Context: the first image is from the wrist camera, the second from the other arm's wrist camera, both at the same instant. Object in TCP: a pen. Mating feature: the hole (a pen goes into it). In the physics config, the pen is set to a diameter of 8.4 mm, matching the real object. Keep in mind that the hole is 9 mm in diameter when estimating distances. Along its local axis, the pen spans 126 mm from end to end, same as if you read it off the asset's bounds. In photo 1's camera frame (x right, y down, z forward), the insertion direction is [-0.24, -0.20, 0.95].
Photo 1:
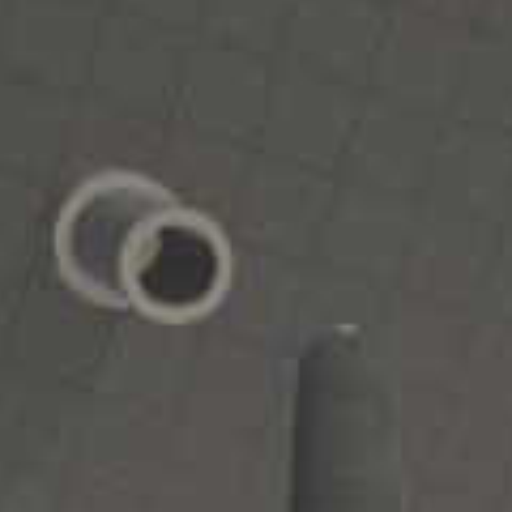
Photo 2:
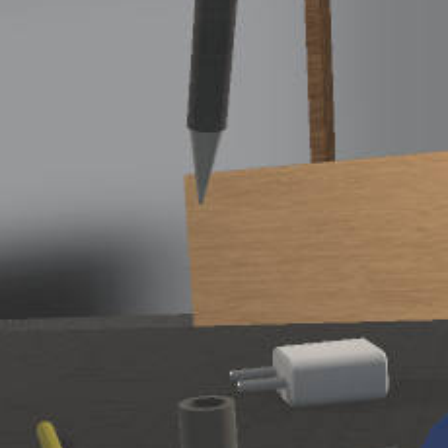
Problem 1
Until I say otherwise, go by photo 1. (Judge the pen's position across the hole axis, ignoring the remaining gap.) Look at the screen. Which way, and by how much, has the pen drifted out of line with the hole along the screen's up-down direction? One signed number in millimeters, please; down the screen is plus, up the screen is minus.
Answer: +1.8 mm
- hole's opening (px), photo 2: (206, 402)
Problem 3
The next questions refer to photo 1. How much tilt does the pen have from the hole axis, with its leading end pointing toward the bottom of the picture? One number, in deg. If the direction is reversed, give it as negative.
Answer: -8
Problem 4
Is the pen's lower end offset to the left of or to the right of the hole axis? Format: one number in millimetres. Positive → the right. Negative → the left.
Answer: 6.9
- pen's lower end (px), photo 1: (345, 328)
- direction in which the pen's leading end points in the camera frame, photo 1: [0.03, -0.34, 0.94]
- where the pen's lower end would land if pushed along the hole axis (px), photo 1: (238, 281)
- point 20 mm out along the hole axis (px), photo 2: (200, 315)
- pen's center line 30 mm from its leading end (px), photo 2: (211, 62)
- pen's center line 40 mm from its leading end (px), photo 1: (346, 462)
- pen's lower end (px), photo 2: (200, 204)
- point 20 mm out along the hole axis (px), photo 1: (216, 284)
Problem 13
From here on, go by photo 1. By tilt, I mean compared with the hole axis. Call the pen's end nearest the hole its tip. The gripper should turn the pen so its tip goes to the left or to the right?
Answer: So the tip goes to the left.
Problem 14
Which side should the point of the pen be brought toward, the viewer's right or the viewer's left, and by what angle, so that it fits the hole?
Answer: The viewer's left, 15°
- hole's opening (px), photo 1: (176, 266)
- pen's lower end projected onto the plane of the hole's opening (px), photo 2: (213, 394)
